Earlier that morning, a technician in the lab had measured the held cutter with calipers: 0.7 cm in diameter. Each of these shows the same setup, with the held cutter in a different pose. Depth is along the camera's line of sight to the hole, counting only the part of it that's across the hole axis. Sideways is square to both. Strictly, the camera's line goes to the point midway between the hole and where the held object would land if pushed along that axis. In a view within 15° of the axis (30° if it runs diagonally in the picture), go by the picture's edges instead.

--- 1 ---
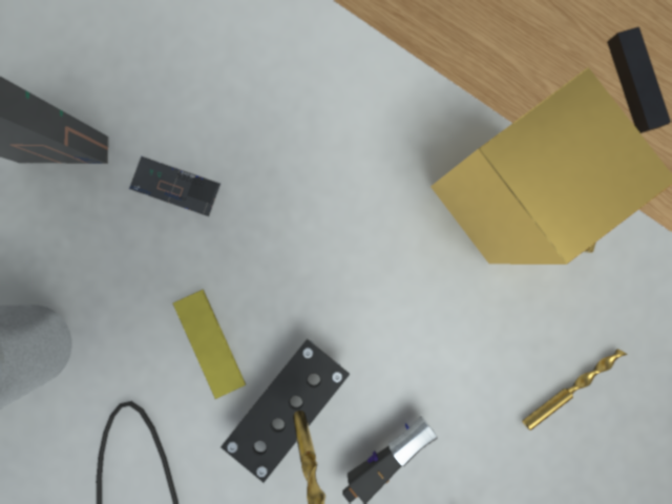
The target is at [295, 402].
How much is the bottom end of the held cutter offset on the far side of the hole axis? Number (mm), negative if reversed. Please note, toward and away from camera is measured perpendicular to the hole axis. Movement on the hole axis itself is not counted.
-2
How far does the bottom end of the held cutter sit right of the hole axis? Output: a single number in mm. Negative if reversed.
4
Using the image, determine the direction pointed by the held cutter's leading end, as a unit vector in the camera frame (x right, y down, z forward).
[-0.22, -0.02, 0.97]
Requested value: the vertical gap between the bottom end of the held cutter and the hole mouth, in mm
18

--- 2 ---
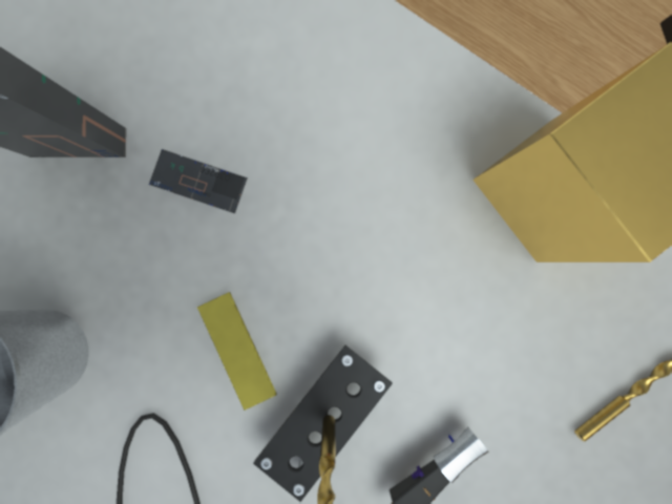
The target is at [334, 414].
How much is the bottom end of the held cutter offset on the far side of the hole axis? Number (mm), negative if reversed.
3
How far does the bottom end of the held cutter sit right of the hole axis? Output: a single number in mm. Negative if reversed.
-3
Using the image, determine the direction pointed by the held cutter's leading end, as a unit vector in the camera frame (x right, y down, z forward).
[-0.01, 0.03, 1.00]
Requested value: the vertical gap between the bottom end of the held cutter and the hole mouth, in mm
1

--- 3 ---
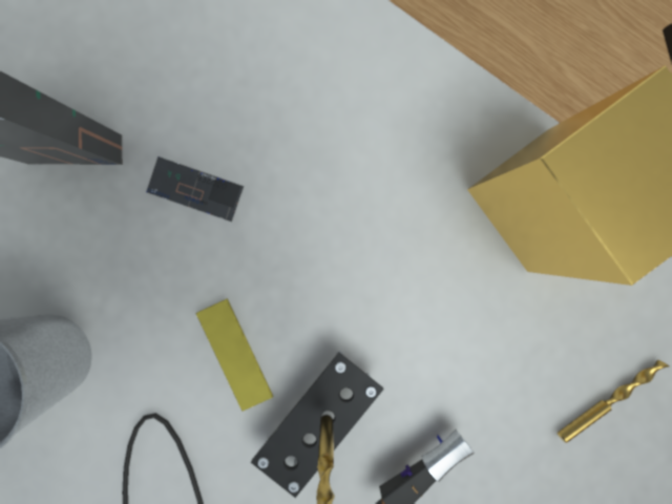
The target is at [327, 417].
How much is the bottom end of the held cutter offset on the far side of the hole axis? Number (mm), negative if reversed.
-4
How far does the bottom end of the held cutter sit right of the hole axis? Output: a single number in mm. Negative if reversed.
-1
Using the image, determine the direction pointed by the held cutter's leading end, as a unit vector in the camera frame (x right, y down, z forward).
[-0.02, 0.03, 1.00]
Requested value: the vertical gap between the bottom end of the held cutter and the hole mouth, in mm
10

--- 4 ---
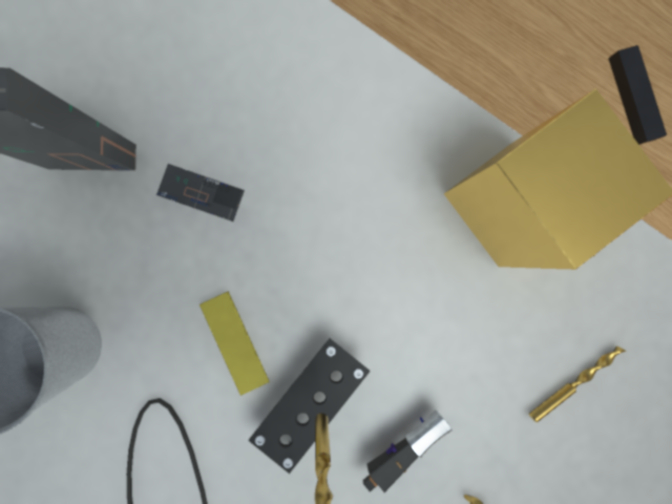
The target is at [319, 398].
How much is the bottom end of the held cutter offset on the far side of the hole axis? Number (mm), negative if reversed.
-1
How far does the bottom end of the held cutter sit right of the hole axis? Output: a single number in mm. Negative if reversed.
2
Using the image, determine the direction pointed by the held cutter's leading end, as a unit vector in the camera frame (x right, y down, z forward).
[-0.06, 0.02, 1.00]
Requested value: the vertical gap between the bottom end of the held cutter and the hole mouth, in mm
28

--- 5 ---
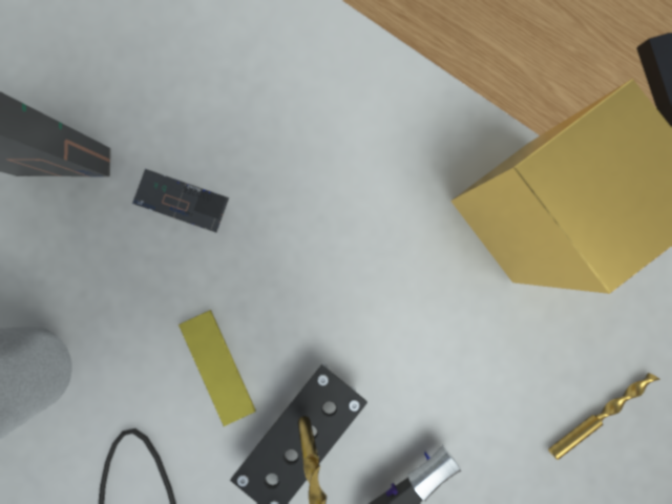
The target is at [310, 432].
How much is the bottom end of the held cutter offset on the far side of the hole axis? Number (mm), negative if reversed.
-9
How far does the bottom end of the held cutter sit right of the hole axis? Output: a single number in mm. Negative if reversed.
-4
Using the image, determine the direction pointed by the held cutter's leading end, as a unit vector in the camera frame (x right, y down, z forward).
[-0.19, 0.03, 0.98]
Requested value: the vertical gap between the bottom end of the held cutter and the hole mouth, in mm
7

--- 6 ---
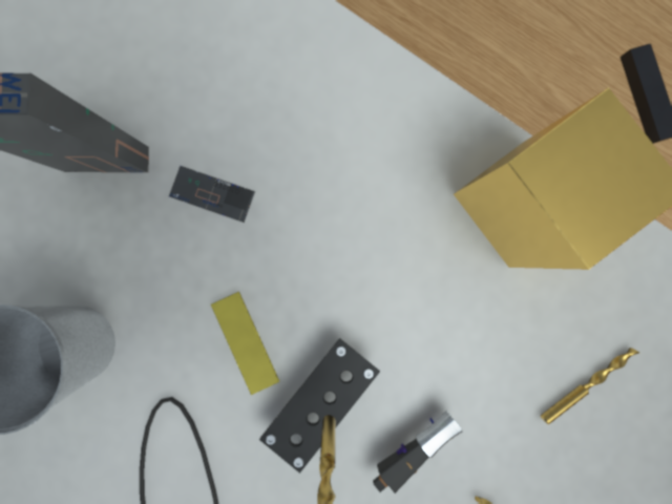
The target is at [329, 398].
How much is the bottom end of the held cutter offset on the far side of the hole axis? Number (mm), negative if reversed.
0
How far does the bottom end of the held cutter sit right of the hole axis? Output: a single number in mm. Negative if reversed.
0
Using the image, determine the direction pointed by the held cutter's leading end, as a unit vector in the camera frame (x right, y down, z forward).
[-0.01, 0.03, 1.00]
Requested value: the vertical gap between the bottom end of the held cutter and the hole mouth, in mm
29

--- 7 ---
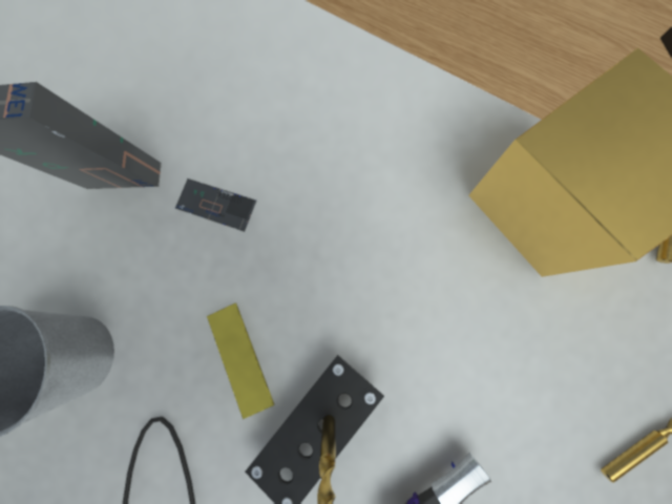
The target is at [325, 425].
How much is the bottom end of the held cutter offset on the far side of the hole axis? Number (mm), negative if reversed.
-4
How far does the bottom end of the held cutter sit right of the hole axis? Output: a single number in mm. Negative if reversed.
1
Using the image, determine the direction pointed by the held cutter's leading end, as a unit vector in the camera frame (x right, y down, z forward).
[-0.01, 0.03, 1.00]
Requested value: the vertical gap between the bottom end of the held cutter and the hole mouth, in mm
1

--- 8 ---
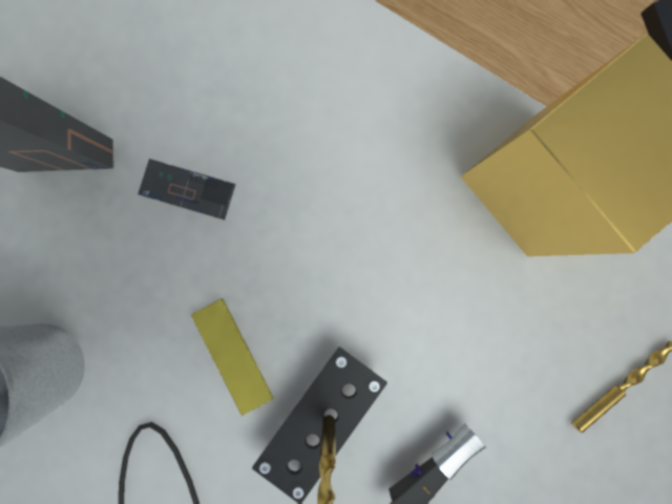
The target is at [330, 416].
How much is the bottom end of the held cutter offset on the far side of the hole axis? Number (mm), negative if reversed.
1
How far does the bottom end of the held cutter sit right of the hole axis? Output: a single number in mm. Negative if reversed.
-1
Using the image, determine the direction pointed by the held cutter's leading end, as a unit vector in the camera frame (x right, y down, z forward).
[-0.01, 0.03, 1.00]
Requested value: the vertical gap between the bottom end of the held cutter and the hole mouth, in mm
2
